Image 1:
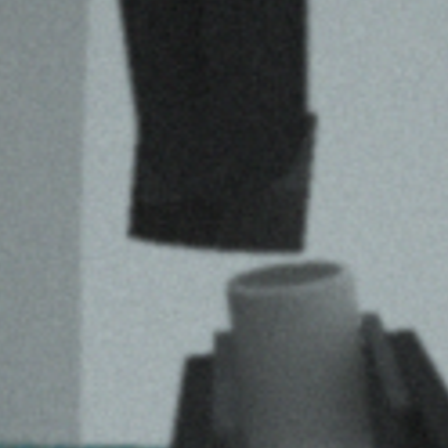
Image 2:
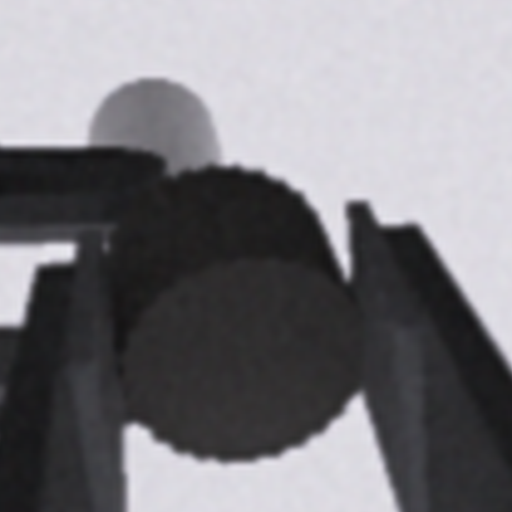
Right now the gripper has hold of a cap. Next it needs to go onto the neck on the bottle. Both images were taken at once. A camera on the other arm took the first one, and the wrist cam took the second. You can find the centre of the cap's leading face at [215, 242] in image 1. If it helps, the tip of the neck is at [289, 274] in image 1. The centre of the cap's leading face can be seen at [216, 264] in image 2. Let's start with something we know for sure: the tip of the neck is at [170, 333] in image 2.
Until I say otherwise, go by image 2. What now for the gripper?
Swing the cap's back end 4° left and 13° towards the camera, pivoting on its leading end. Move the cap 5.5 mm left and 8.3 mm away from the camera. Then slide it straight on.
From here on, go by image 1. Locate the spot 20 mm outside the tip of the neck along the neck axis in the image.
[270, 115]
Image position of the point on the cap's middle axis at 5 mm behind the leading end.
[219, 204]
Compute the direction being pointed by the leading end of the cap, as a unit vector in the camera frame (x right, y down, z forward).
[-0.10, 0.97, 0.20]
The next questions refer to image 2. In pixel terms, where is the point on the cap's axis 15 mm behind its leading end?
[241, 349]
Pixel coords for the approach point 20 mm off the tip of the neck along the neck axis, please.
[178, 412]
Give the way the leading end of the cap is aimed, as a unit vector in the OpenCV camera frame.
[-0.20, -0.55, 0.81]
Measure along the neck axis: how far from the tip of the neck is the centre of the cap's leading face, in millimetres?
4.4 mm
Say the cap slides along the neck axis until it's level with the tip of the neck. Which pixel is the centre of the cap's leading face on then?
[213, 251]
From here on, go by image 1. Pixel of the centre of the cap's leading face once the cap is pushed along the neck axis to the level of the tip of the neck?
[220, 275]
